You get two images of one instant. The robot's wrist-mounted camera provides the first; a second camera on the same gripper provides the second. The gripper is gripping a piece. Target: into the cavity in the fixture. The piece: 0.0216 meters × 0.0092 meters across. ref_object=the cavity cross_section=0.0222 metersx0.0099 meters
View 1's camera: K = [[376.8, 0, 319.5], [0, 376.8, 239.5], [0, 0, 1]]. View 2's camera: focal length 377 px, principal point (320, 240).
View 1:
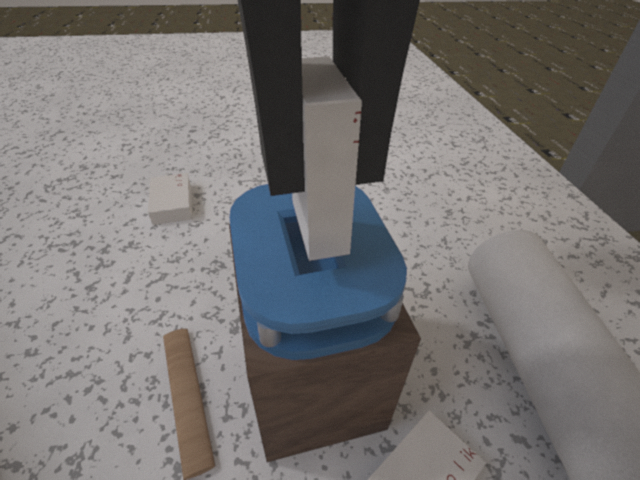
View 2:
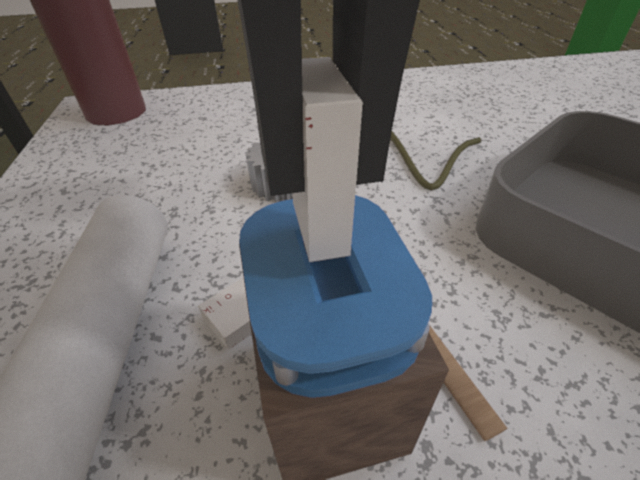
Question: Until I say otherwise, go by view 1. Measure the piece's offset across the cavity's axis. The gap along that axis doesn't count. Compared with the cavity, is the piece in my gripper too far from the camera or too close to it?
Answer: It's too close to the camera.

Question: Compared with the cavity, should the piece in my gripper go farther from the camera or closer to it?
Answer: It should go farther from the camera.

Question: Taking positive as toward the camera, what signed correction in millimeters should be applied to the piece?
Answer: -3.7 mm

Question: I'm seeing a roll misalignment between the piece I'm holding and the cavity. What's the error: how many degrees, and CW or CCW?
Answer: 2° CW

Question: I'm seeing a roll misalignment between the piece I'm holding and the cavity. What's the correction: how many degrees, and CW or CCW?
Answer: 2° CCW

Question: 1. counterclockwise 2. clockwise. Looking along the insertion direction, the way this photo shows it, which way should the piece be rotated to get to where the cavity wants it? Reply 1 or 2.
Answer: 1

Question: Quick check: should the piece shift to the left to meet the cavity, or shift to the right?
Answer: It should shift to the left.
